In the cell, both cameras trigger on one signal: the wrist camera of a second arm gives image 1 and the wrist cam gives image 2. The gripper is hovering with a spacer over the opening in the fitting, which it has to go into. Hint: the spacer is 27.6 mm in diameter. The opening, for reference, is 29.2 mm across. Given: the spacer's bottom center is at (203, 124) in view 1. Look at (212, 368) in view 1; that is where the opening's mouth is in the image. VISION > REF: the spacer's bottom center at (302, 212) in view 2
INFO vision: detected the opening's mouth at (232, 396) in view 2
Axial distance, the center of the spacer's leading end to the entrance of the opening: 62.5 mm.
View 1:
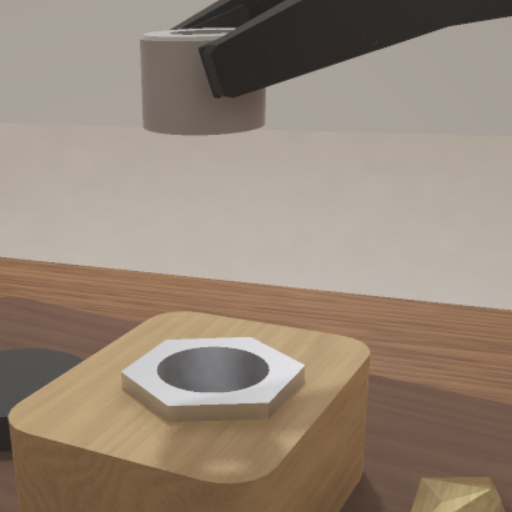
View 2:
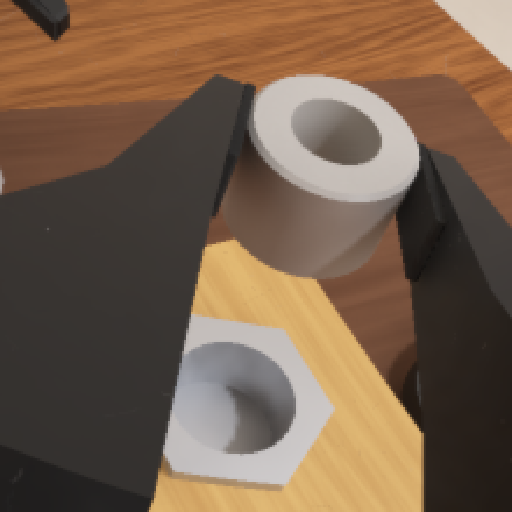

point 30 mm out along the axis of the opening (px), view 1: (211, 257)
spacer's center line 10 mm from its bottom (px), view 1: (203, 78)
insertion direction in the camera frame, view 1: [0.04, 0.92, 0.39]
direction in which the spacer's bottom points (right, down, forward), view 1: [0.04, 0.91, 0.40]
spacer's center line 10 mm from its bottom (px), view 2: (318, 173)
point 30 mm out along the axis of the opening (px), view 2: (267, 330)
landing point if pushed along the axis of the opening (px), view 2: (221, 382)
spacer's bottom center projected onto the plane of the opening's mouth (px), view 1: (207, 375)
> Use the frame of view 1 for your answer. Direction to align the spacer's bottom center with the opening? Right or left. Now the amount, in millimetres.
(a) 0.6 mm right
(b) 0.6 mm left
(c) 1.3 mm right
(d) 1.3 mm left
c
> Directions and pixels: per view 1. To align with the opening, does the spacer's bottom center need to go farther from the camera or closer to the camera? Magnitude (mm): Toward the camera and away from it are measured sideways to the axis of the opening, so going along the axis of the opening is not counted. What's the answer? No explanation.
4.0 mm farther
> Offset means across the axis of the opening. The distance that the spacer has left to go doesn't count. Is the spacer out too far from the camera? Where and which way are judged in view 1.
No
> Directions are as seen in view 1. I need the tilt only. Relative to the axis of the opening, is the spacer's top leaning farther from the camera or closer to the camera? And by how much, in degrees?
1.2° closer
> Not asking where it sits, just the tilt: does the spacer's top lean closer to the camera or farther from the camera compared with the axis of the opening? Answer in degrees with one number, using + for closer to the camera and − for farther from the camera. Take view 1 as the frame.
1.2
